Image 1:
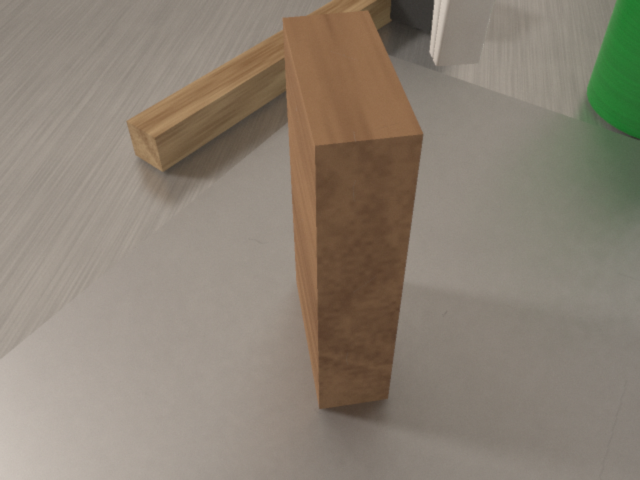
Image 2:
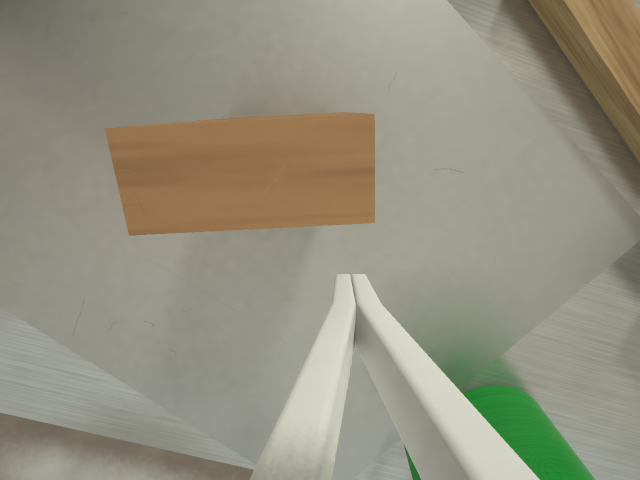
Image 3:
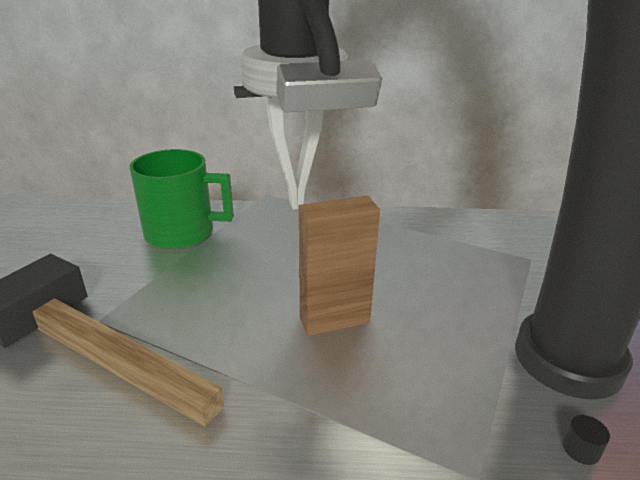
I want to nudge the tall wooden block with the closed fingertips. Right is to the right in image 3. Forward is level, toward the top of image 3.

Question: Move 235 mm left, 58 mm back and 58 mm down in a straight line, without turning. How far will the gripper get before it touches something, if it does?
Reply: All the way
